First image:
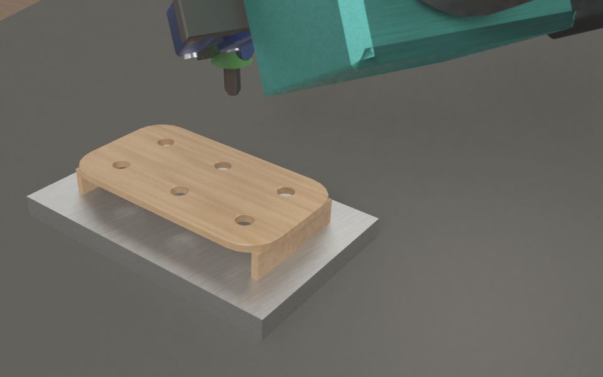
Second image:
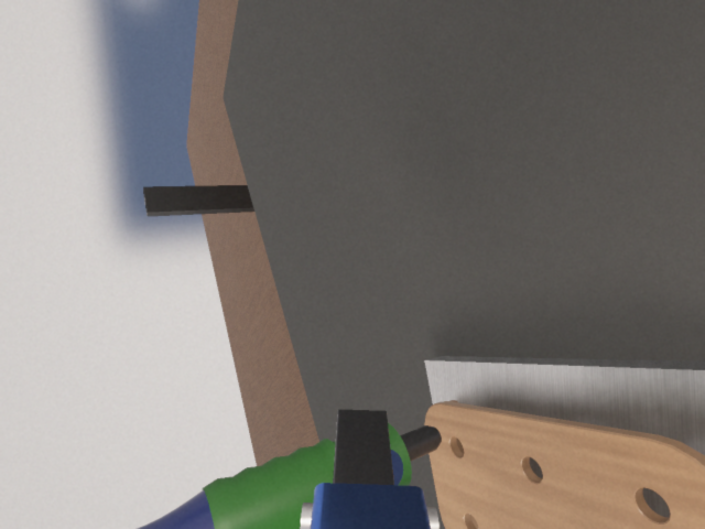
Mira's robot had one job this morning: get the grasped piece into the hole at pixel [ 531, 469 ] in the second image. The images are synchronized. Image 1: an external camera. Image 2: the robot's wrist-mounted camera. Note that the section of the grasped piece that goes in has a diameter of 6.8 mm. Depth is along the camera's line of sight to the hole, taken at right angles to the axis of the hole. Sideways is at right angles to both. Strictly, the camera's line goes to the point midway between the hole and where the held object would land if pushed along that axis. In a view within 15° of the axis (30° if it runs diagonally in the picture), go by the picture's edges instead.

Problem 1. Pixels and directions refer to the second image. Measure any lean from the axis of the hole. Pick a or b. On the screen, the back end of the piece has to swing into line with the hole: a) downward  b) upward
b
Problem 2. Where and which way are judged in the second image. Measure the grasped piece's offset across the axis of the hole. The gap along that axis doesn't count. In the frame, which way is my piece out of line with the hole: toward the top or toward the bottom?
top
